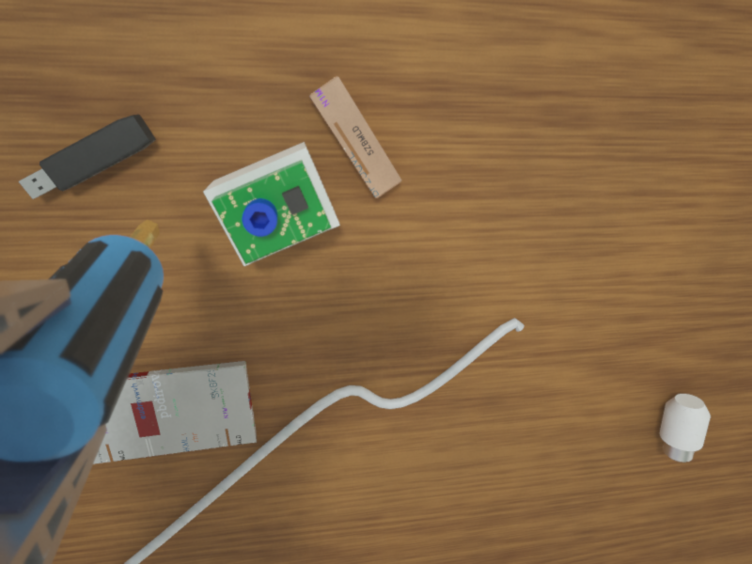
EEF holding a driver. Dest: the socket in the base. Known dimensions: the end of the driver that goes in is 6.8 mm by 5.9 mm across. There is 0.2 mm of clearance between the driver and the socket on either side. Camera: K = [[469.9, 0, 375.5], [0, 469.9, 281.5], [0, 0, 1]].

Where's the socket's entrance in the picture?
[259, 220]
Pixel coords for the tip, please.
[149, 228]
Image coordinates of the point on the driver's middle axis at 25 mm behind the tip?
[130, 257]
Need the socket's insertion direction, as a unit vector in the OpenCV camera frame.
[-0.17, -0.36, 0.92]
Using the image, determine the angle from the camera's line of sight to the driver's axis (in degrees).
23°
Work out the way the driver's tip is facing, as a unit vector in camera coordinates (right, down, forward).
[-0.20, -0.43, 0.88]
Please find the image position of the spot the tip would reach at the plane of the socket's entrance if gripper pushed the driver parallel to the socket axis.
[154, 223]
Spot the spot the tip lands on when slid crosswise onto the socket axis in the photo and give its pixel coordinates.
[258, 224]
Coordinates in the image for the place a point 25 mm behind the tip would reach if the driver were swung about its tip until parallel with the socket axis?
[125, 250]
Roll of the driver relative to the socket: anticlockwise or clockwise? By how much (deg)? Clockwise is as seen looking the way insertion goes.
Clockwise, 20°
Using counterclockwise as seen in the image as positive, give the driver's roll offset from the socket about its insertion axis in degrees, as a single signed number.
-20
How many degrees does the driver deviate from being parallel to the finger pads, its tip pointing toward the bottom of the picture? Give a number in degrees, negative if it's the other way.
-5
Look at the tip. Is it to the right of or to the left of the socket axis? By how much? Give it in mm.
Left, 36 mm
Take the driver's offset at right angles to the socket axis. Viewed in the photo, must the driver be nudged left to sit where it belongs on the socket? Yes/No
No
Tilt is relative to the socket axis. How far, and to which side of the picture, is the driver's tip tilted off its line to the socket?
2° to the left
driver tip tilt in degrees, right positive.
-2
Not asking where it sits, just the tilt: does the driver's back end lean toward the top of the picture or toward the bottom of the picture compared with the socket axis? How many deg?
Down, 5°
